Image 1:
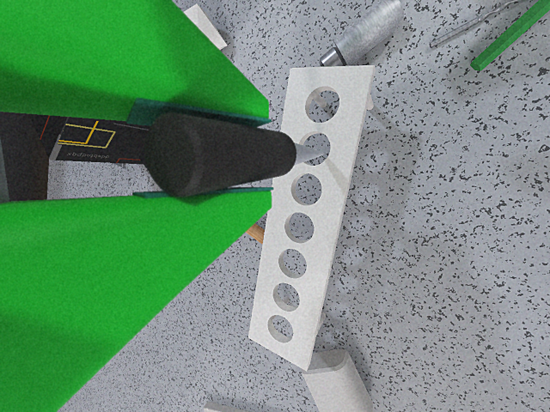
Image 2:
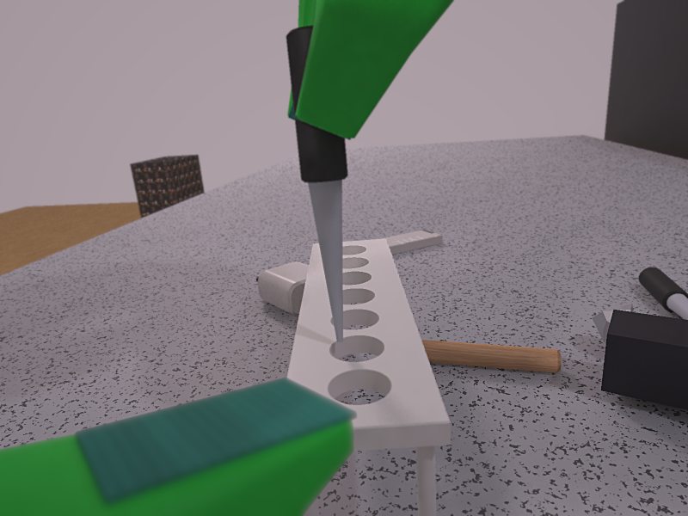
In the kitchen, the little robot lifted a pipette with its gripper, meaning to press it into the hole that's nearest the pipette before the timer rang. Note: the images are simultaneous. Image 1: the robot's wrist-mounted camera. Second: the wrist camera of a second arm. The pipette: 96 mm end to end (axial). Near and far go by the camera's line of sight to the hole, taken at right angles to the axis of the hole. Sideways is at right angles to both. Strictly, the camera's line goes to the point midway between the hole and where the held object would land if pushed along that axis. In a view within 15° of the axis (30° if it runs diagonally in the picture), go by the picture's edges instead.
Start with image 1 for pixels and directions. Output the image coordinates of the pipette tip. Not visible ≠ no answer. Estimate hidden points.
(321, 153)

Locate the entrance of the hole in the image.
(313, 148)

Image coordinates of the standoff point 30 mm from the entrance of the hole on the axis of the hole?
(292, 141)

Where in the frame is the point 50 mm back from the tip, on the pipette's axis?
(281, 154)

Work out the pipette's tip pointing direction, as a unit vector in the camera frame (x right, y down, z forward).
[0.46, -0.19, 0.87]

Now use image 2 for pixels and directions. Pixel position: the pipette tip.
(340, 341)

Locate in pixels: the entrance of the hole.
(356, 347)

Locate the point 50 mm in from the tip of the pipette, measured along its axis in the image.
(325, 190)

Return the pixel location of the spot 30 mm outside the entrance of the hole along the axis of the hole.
(350, 261)

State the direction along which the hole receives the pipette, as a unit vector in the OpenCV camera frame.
[0.07, 0.95, 0.31]

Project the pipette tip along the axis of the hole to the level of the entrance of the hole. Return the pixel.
(340, 346)

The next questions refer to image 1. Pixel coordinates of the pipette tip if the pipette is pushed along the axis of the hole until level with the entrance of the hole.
(322, 153)

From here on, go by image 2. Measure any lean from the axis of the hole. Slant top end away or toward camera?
toward

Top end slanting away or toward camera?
away

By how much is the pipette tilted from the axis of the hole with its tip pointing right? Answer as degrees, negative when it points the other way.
+1

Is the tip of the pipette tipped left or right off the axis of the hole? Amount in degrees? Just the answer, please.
Right, 1°

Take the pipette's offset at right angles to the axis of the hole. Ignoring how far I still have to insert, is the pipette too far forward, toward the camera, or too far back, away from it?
It's too far back.

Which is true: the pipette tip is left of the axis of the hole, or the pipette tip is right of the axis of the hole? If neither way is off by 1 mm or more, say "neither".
Left

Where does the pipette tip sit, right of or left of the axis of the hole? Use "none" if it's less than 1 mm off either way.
Left
